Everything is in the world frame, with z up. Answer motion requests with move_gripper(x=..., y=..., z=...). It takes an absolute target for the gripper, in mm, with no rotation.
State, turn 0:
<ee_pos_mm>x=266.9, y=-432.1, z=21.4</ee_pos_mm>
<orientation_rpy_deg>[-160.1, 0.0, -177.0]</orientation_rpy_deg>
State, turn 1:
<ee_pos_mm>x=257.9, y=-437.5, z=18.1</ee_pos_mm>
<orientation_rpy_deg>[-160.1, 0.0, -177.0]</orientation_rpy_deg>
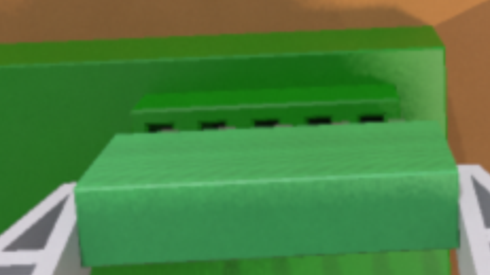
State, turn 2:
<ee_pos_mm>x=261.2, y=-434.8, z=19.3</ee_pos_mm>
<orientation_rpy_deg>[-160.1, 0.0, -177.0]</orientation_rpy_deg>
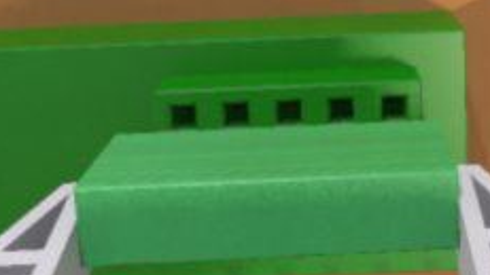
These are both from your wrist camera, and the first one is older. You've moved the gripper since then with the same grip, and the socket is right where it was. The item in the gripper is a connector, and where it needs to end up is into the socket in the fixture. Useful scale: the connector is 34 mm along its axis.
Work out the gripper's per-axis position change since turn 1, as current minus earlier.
x=3.3, y=2.7, z=1.2
